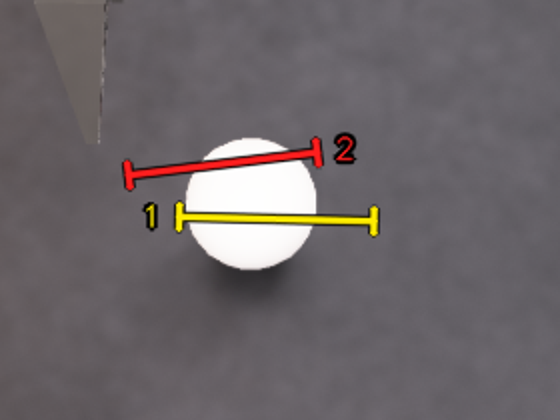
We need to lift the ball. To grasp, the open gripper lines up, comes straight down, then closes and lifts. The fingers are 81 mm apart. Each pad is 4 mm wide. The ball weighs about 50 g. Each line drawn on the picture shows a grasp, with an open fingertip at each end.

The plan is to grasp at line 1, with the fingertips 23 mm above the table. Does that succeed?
Yes
